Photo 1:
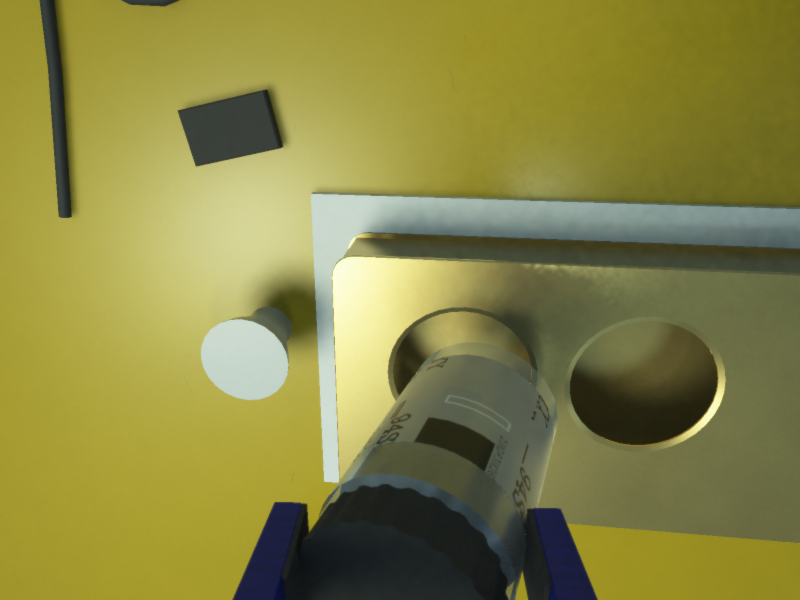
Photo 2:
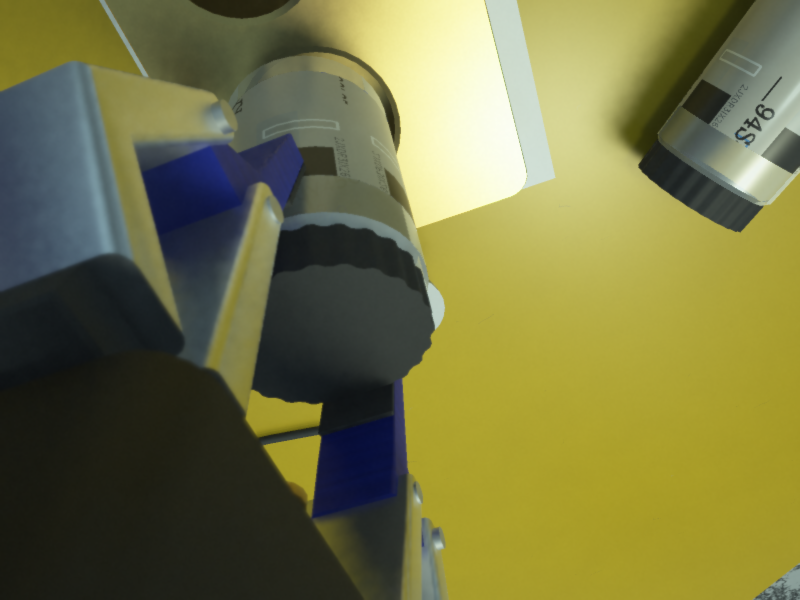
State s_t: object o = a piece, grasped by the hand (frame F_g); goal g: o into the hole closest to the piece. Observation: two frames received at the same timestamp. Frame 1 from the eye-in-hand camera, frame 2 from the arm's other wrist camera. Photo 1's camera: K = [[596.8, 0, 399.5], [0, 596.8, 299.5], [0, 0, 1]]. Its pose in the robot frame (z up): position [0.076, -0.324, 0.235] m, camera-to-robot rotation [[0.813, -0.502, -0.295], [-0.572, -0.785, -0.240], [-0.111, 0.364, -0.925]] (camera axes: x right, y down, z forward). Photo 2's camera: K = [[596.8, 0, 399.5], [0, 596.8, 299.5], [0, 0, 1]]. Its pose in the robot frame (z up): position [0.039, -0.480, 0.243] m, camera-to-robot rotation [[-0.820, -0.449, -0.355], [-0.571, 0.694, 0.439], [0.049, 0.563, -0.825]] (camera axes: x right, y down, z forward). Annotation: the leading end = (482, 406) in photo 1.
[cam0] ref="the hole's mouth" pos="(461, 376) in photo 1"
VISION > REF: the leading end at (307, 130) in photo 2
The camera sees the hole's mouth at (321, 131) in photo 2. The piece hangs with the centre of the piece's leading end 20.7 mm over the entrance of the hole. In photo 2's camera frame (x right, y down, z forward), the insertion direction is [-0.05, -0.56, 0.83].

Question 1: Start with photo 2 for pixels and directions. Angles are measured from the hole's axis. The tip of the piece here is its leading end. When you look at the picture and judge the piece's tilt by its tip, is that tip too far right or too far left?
The tip is too far left.
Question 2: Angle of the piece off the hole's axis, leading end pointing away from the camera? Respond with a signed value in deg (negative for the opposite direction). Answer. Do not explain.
-11
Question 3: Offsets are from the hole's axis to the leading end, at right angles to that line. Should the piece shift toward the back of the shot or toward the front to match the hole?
Toward the back
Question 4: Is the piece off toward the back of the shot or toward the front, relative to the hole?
Toward the front
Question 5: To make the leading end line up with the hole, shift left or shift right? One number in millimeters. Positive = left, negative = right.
-4.5
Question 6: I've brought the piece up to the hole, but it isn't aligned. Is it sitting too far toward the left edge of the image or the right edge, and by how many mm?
The left edge, 4.5 mm
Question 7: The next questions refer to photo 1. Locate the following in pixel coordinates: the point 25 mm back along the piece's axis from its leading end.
(463, 448)
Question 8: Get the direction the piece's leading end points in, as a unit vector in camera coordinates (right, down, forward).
[0.36, -0.36, 0.86]
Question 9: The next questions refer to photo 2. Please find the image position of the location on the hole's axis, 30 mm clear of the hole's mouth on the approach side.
(315, 163)
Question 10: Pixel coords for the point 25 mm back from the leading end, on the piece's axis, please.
(311, 178)
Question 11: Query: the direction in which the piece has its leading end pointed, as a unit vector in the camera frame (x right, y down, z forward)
[-0.16, -0.73, 0.67]
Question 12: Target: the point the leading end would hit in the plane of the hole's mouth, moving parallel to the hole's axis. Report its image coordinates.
(311, 111)
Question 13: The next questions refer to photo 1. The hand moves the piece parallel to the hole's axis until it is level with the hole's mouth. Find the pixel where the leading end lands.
(481, 377)
